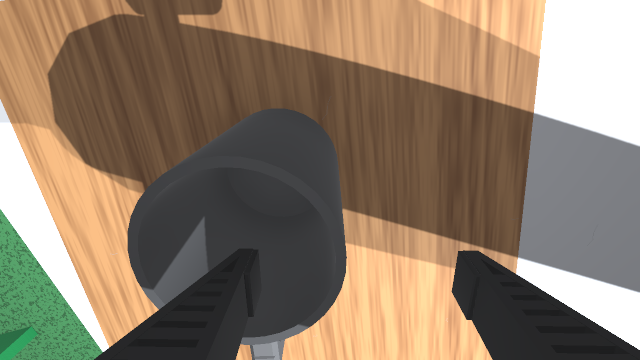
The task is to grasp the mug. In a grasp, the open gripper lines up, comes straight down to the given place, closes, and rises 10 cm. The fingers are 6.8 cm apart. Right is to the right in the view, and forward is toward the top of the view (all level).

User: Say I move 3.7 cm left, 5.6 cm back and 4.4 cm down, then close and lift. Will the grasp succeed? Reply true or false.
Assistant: true

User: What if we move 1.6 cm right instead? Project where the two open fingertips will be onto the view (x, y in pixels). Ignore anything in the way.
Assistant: (306, 270) and (501, 272)

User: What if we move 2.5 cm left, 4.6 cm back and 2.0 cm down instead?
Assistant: (220, 325) and (368, 327)
